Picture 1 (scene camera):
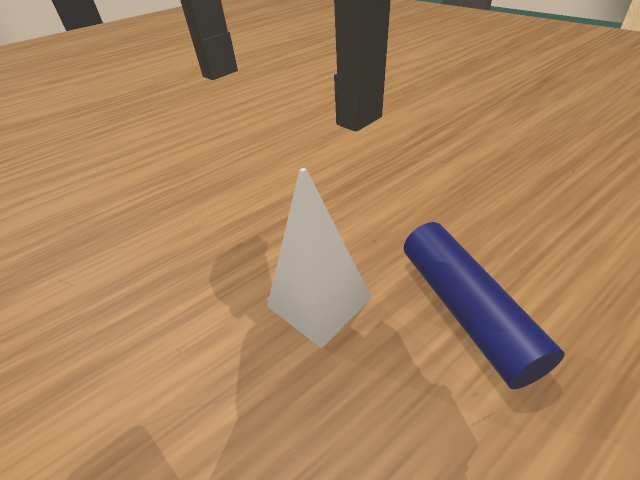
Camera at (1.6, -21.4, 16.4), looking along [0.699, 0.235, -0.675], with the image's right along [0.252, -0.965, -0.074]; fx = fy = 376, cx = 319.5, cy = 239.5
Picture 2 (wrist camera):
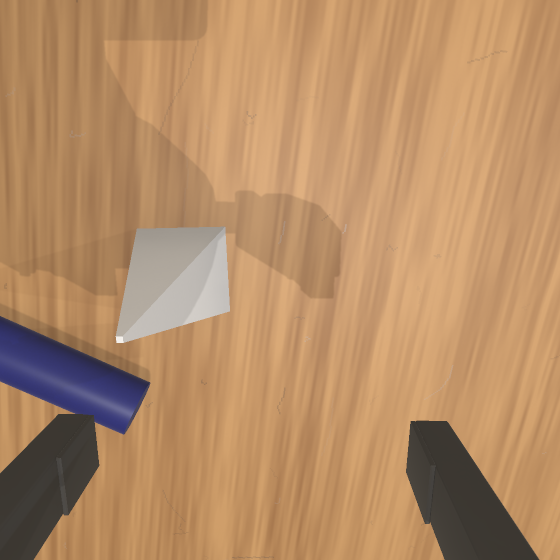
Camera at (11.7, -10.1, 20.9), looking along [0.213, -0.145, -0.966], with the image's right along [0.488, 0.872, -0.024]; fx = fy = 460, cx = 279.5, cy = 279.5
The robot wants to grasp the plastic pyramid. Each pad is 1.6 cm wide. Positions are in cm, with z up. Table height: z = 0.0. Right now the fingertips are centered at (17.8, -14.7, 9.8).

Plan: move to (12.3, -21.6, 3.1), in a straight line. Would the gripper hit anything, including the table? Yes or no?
Yes
